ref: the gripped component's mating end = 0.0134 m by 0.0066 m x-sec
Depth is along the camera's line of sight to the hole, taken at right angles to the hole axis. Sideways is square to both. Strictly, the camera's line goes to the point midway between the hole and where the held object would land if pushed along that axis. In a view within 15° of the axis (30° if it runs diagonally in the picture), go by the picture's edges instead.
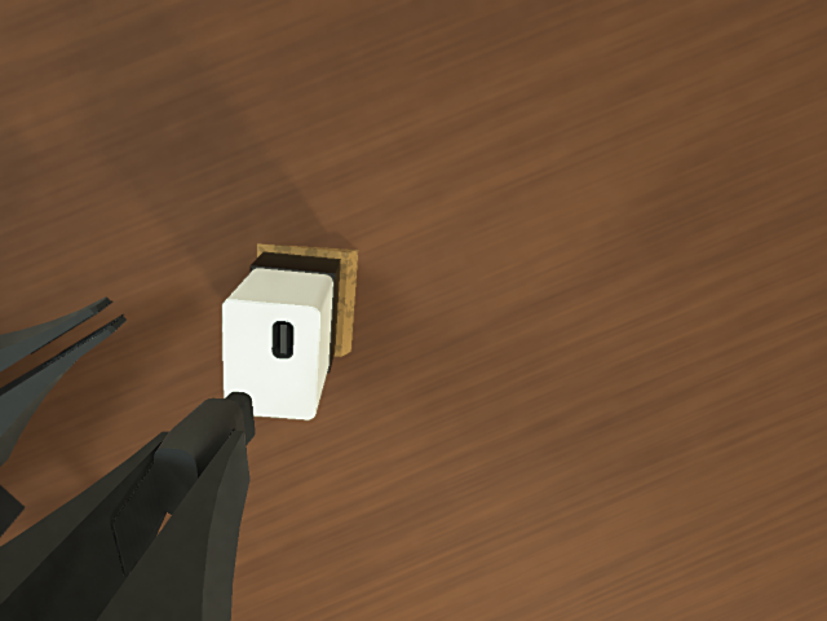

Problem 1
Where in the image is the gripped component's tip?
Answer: (241, 415)
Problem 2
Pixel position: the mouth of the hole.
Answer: (282, 340)
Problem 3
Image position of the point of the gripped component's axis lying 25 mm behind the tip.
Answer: (188, 471)
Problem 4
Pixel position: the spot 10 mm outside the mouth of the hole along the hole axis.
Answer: (276, 352)
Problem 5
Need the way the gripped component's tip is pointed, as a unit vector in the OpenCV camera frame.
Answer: [0.14, -0.29, 0.95]
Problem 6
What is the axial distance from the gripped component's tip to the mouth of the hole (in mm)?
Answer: 47 mm
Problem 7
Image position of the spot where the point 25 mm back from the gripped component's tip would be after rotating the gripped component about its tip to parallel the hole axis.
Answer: (208, 479)
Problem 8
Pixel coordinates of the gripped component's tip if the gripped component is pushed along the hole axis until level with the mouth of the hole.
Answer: (280, 340)
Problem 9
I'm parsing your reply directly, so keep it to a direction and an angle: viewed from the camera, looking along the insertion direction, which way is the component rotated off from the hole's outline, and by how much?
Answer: counterclockwise 6°
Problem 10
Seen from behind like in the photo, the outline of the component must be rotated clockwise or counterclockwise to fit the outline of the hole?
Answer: clockwise
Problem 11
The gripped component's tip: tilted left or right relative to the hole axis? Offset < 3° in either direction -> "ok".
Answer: right
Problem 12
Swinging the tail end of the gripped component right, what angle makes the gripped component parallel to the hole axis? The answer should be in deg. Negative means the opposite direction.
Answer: 10
